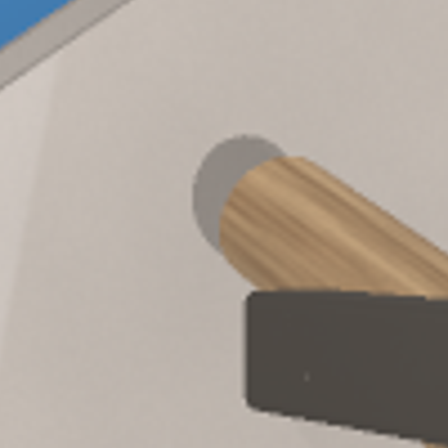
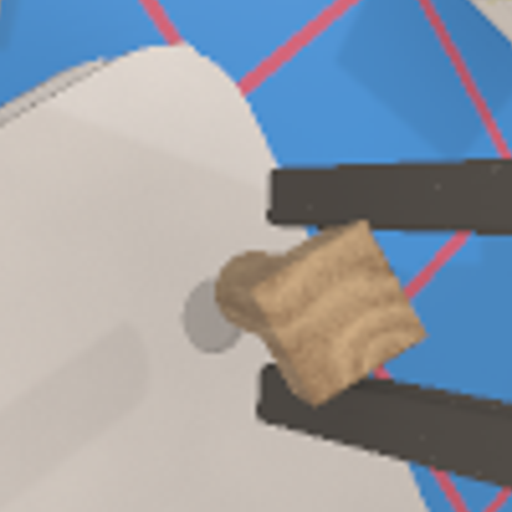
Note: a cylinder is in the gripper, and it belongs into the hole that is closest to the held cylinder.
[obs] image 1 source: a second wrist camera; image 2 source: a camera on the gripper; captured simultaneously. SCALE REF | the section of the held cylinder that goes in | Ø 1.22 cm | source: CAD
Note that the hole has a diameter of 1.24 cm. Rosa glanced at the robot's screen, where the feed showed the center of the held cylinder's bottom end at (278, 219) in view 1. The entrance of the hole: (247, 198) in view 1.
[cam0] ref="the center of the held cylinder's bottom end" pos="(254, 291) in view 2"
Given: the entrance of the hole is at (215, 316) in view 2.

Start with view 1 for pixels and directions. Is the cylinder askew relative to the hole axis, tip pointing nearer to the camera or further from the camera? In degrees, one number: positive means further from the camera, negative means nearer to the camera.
0

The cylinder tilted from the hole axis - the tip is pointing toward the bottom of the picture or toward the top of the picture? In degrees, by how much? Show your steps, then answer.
Tip at (278, 219)
10 mm back along its center line: (335, 261)
If it were straight, that would be at (338, 218)
The difference has a component of 43.3 px toward the bottom of the picture
At about 11.64 px/mm, that's 43.3 / 11.64 = 3.7 mm
Its tail end leans asin(3.7 / 10) = 22° that way, so its tip points toward the top of the picture
Final answer: up, 22°

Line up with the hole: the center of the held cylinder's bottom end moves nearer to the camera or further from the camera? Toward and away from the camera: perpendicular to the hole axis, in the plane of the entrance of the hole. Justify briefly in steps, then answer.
View 1: tip at (278, 219), hole at (247, 198)
View 2: tip at (254, 291), hole at (215, 316)
Let g be the gap along the axis, d the offset away from view 1's camera, and s the offset downward in view 1
s ≈ 2.0 mm
In view 1 it looks 2.7 mm out along the axis: 0.5 g + 0.87 d - 0.01 s = 2.7
In view 2 it looks -4.6 mm across the axis (down is positive): 0.99 d + 0.11 s = -4.6
Solving: g = 13.9 mm, d = -4.9 mm
Final answer: further
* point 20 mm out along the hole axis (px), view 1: (360, 195)
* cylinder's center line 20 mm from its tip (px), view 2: (286, 299)
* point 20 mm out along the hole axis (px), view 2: (287, 326)
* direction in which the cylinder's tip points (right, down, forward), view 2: [-0.13, -0.07, 0.99]
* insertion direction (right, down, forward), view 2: [-0.49, -0.07, 0.87]
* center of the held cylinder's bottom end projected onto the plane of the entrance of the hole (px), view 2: (206, 286)
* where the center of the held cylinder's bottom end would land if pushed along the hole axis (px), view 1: (204, 219)
